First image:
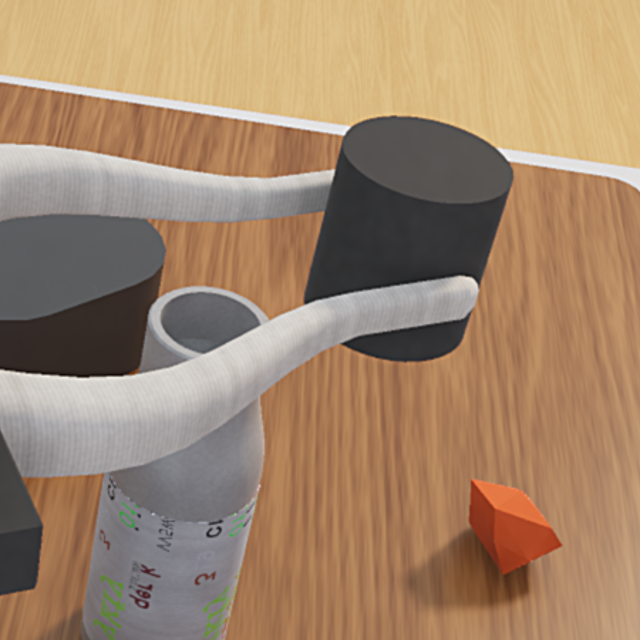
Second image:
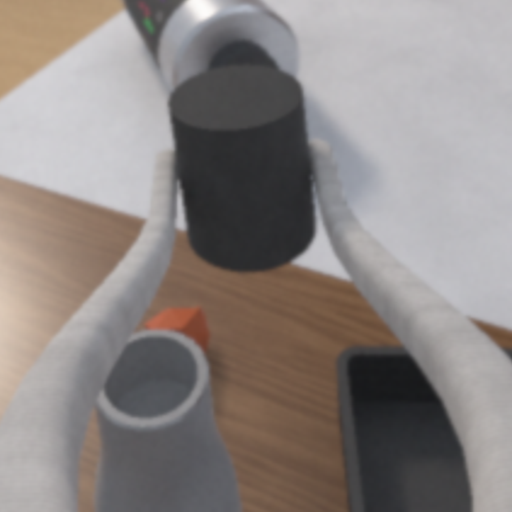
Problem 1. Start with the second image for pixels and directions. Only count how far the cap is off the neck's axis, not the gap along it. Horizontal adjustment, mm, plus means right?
-20.4 mm

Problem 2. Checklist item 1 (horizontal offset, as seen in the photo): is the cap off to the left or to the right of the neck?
Right

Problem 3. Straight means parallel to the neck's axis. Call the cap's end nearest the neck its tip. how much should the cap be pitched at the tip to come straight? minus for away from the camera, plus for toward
-2.5°

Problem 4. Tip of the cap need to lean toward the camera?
No

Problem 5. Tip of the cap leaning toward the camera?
Yes

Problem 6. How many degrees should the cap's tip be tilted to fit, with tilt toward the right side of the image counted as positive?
-1.8°

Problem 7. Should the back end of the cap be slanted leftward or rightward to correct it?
It should be slanted rightward.

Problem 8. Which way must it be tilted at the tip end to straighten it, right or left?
left

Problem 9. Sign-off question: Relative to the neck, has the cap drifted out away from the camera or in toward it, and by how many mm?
Out away from the camera, 15.8 mm

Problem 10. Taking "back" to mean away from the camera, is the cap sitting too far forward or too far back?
too far back

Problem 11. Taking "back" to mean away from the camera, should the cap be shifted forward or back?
forward
